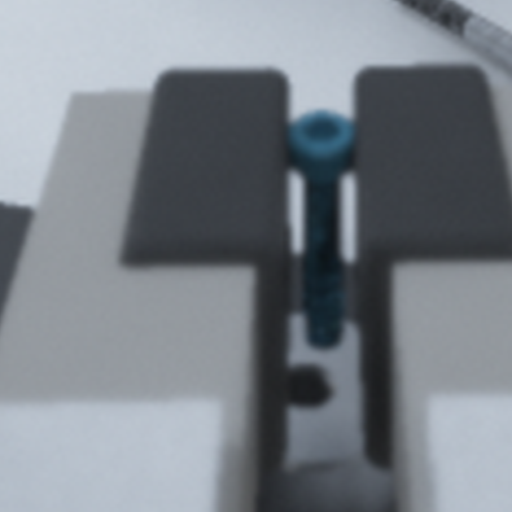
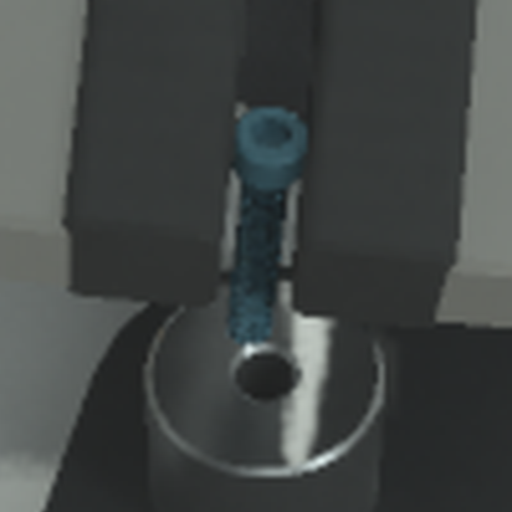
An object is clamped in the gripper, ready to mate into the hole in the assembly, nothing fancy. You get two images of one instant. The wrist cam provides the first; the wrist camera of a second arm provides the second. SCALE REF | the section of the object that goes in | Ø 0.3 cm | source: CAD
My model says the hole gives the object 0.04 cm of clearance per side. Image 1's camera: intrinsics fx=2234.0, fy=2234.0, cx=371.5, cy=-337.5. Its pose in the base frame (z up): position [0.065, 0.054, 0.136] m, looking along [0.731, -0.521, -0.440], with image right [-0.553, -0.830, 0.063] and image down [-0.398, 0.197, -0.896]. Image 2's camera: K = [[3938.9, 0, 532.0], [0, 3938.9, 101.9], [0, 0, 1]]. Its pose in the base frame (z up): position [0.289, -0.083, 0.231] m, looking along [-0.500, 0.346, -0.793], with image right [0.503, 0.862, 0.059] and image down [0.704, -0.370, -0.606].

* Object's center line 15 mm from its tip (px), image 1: (322, 178)
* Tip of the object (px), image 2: (249, 328)
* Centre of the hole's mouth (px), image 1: (305, 385)
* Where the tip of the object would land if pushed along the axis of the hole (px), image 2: (249, 369)
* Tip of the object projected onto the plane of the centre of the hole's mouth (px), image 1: (320, 387)
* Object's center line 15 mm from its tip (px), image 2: (265, 178)
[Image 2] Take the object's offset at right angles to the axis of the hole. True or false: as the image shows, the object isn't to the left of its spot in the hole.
False
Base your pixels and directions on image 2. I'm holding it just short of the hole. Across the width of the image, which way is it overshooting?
To the left.
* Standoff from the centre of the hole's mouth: 4.8 mm
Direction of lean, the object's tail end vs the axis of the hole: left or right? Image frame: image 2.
Right
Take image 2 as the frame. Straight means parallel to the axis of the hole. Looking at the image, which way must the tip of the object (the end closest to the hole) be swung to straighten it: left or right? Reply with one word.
right
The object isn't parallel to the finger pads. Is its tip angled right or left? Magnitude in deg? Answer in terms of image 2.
0°
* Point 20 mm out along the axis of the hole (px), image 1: (320, 165)
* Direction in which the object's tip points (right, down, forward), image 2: [-0.12, 0.65, 0.75]
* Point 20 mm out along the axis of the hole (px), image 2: (266, 190)
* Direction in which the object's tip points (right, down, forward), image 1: [0.00, 0.87, 0.50]
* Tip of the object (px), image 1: (324, 336)
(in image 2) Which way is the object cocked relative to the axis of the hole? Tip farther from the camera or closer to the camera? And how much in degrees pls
Closer, 3°
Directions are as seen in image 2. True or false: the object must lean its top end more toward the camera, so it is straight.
True
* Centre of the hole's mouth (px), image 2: (265, 372)
